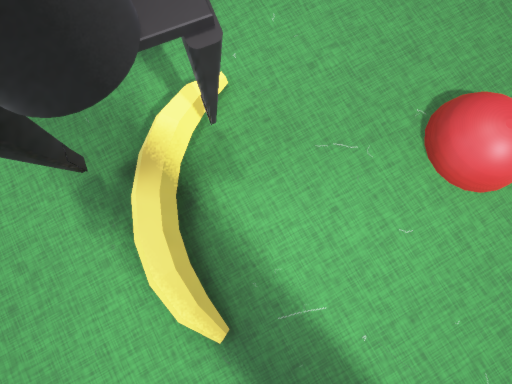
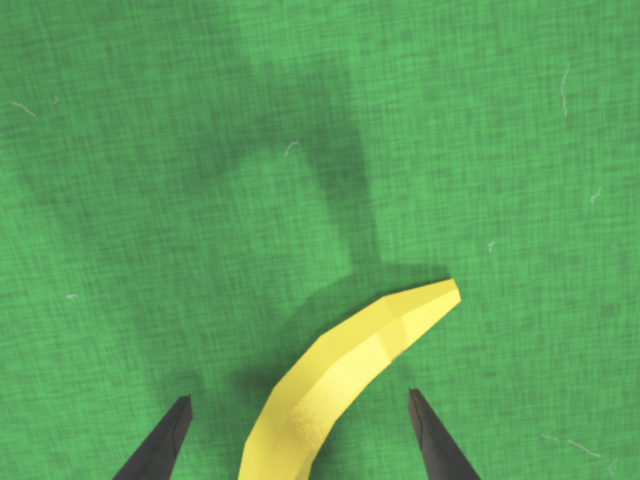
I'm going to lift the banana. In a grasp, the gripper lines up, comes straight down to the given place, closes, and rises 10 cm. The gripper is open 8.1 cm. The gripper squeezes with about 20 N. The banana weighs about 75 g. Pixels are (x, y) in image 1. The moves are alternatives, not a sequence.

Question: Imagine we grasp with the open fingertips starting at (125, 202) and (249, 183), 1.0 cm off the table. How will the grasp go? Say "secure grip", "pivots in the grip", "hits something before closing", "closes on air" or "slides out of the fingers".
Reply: secure grip

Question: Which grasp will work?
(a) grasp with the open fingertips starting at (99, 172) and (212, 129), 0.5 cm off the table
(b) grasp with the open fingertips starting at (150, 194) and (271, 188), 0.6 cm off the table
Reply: (a)

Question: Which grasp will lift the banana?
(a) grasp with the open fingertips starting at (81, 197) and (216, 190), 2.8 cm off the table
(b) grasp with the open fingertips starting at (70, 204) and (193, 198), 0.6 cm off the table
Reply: (b)

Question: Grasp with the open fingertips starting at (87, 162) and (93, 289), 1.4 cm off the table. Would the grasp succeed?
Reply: No

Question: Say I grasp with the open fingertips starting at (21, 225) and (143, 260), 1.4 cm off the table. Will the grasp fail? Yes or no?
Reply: Yes
